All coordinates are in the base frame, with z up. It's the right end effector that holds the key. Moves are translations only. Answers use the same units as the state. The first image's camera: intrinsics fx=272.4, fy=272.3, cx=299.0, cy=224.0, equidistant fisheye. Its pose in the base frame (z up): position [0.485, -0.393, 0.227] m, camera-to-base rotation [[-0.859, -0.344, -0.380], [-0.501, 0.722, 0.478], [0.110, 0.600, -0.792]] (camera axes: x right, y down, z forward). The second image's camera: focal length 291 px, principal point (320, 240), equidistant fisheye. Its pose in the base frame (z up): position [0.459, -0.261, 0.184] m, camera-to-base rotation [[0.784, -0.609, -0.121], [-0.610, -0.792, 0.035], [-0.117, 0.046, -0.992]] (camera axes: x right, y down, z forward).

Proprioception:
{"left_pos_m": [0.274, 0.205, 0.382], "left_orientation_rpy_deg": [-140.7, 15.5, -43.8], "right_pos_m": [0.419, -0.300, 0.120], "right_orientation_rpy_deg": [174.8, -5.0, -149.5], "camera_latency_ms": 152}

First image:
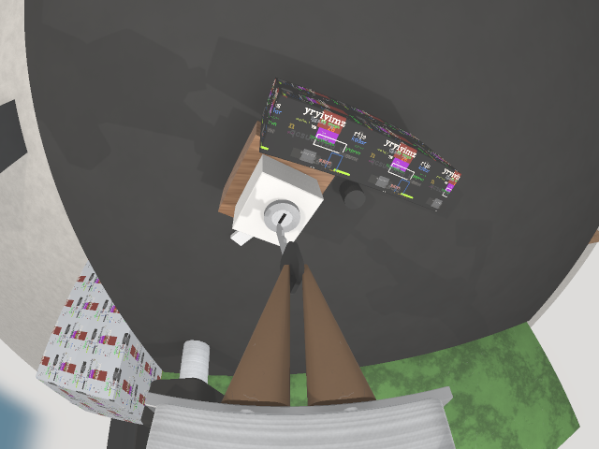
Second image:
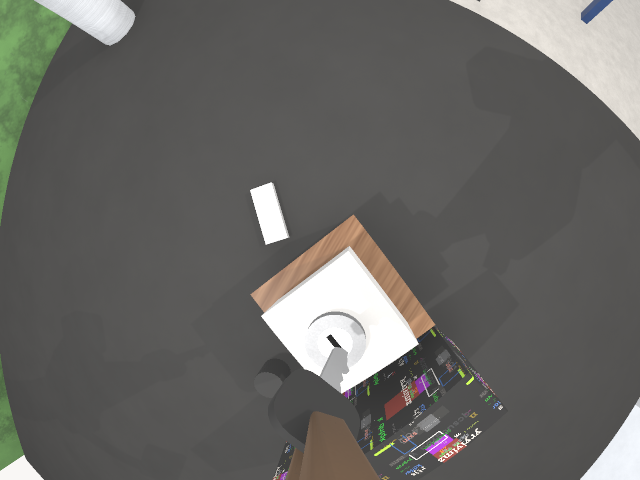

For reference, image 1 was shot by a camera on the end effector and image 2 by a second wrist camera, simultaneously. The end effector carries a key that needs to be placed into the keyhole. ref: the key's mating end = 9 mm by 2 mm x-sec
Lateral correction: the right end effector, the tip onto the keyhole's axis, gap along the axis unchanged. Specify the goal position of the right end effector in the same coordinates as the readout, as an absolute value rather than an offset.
[0.415, -0.299, 0.120]

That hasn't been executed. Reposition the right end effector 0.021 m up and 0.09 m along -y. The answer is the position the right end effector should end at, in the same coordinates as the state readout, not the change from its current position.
[0.419, -0.390, 0.141]
